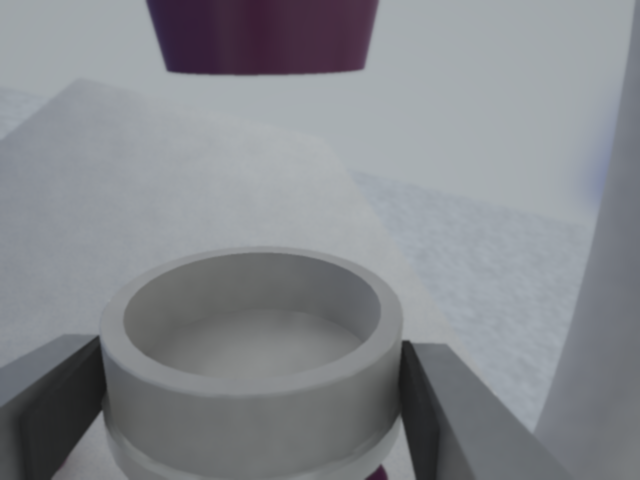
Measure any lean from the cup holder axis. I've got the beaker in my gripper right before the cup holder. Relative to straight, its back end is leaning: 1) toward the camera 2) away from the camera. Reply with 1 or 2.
2

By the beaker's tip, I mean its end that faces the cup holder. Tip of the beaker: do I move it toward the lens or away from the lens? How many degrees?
Away from the lens, 2°

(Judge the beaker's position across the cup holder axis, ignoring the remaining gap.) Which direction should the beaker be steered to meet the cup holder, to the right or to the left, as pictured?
It should be steered to the left.

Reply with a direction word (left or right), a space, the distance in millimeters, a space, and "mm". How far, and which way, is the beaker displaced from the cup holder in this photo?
right 3.3 mm

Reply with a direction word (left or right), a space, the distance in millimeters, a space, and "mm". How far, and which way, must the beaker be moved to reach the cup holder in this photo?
left 3.3 mm

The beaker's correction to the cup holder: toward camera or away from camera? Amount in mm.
Toward camera, 12.2 mm.

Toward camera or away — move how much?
12.2 mm toward the camera.
